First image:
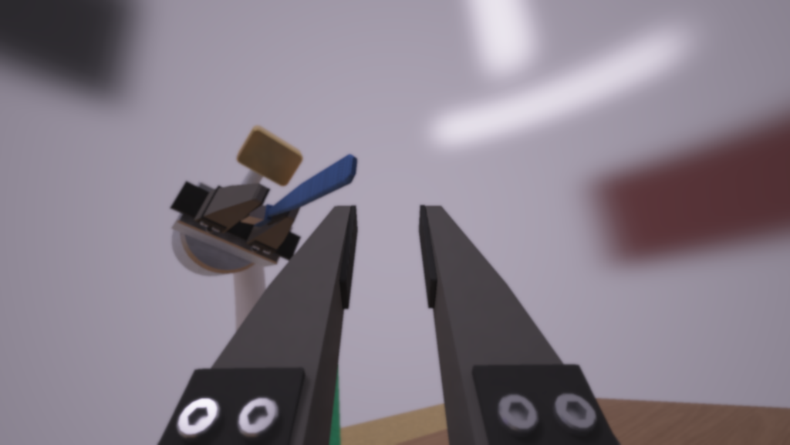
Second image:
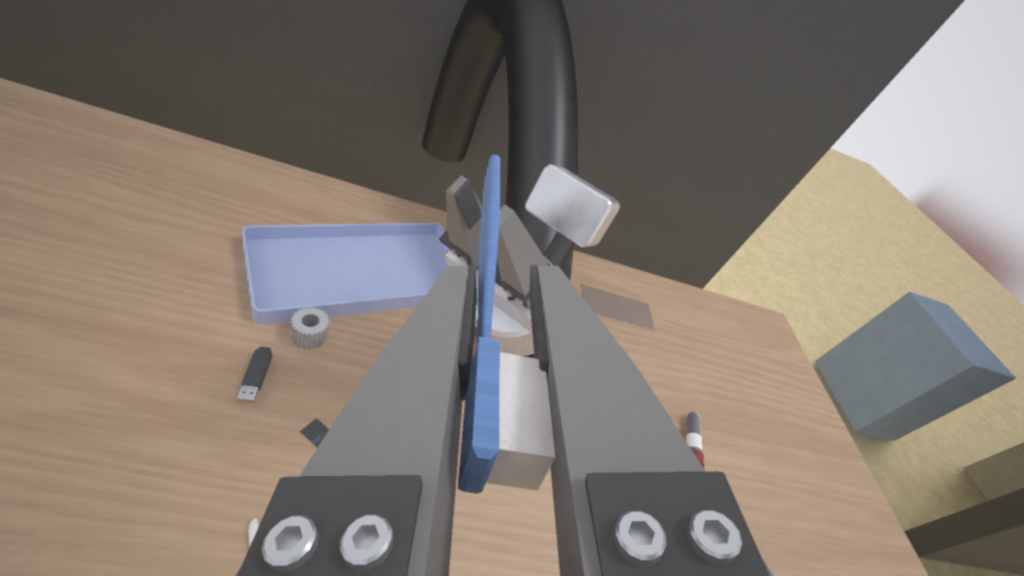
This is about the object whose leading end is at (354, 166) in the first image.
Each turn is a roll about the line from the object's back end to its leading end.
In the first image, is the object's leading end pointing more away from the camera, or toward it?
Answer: Toward

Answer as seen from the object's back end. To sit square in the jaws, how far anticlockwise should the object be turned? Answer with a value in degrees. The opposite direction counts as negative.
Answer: 15

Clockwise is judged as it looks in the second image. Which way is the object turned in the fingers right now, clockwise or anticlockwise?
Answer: Clockwise

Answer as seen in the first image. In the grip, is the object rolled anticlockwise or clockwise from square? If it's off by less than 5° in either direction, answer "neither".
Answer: Anticlockwise

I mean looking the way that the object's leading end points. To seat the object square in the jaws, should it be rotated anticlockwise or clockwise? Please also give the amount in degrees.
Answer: 15° anticlockwise

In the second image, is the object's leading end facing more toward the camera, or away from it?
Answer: Away
